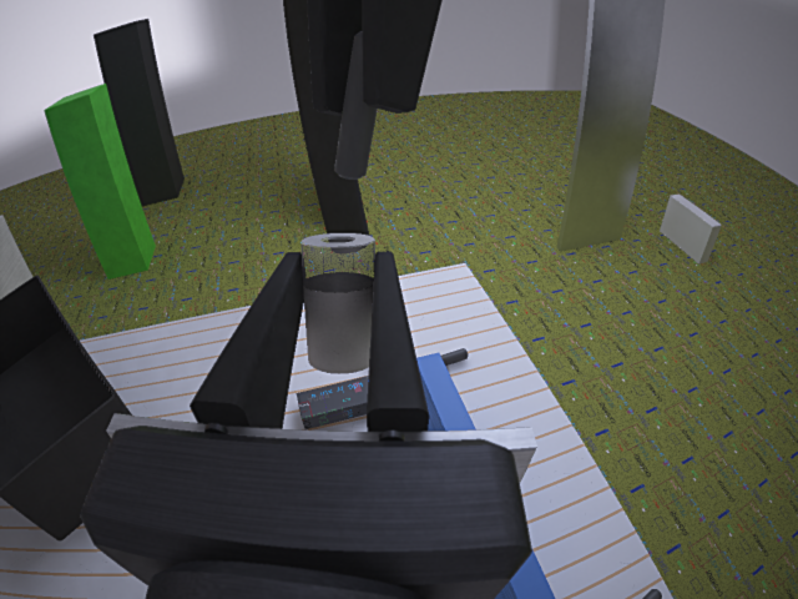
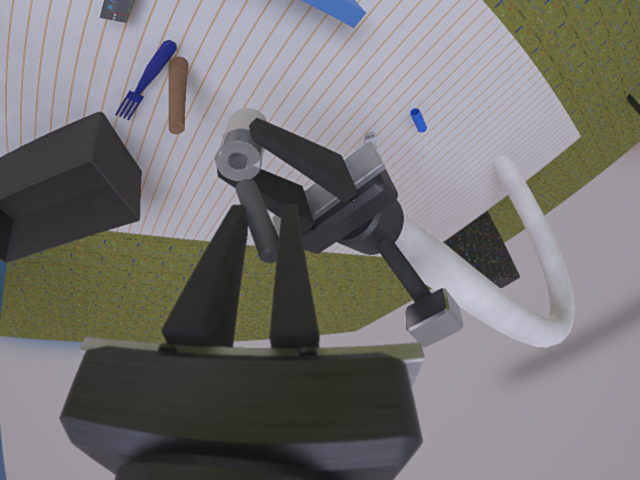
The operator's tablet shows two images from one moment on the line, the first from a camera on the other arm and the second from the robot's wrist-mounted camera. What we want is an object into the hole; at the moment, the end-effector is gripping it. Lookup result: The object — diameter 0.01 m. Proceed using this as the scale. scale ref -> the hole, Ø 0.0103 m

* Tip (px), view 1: (349, 175)
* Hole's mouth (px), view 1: (338, 239)
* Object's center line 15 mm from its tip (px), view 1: (356, 129)
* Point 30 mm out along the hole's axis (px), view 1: (336, 147)
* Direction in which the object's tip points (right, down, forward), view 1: [-0.17, 0.80, 0.57]
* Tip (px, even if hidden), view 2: (245, 185)
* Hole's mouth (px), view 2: (238, 162)
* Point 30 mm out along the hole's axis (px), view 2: (229, 197)
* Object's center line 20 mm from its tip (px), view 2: (256, 214)
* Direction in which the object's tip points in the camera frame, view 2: [-0.36, -0.70, 0.61]
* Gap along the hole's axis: 2.13 cm
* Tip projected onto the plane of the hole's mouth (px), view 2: (250, 161)
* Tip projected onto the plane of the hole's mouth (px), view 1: (350, 242)
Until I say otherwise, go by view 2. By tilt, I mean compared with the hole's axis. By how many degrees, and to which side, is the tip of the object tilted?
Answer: 20.8° to the left
